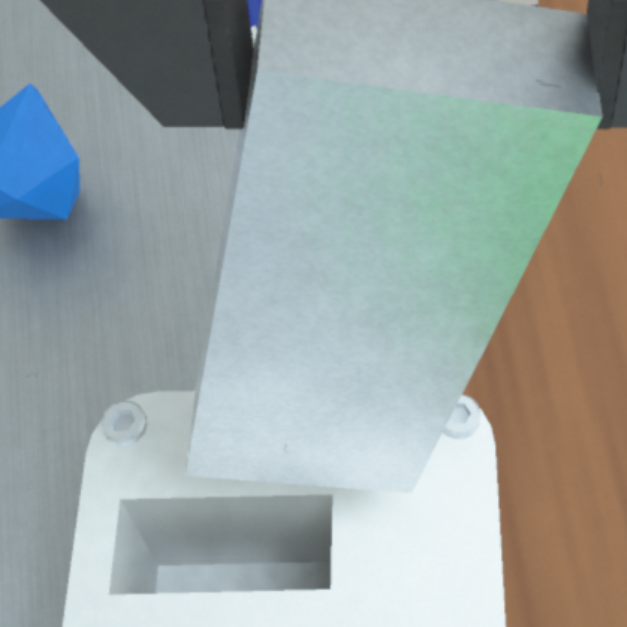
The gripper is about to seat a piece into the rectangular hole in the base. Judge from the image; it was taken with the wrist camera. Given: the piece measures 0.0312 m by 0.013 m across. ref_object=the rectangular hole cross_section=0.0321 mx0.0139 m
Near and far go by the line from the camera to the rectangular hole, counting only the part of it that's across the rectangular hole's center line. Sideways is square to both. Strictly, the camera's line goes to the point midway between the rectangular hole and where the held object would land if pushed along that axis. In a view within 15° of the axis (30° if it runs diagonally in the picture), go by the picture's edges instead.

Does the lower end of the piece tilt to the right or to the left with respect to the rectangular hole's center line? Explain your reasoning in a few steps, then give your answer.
Lower end at (302, 440)
50 mm back along its center line: (367, 241)
If it were straight, that would be at (269, 271)
The difference has a component of 103.0 px to the right
At about 9.16 px/mm, that's 103.0 / 9.16 = 11.2 mm
Its top leans asin(11.2 / 50) = 13° that way, so its lower end points to the left
=> left
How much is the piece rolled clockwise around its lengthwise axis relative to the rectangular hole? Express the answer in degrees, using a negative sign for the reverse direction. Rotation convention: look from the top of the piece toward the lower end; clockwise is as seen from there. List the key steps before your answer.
Across its lower end, its midline runs from (190, 430) to (411, 449)
Matched to the rectangular hole, that would run from (190, 432) to (411, 447)
So it's rolled about 1° clockwise
=> 1
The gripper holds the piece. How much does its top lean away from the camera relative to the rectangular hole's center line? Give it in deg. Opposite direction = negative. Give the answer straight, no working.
1
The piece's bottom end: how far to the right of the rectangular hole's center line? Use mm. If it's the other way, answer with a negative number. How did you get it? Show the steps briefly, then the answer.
Lower end at (302, 440), rectangular hole at (223, 543)
Gap along the axis ≈ 18.7 mm
Pushed straight in, it lands at (311, 485)
Its miss has a component of 101.1 px to the right
Scale that way ≈ 6.83 px/mm
Offset = 101.1 / 6.83 = 14.8 mm
=> 14.8
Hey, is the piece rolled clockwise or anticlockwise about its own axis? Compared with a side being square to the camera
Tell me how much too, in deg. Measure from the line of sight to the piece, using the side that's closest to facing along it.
anticlockwise, 14 degrees
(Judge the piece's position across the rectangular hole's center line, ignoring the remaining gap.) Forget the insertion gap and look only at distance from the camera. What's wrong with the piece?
Too far from the camera.
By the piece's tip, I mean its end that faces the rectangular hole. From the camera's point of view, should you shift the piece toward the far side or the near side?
The near side
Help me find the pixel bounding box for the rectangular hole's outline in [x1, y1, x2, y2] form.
[108, 494, 332, 594]
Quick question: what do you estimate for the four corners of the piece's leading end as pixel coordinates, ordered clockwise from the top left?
(195, 388), (411, 407), (411, 493), (185, 475)
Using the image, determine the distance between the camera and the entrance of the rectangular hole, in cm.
20.1 cm
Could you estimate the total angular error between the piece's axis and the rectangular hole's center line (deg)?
13 degrees
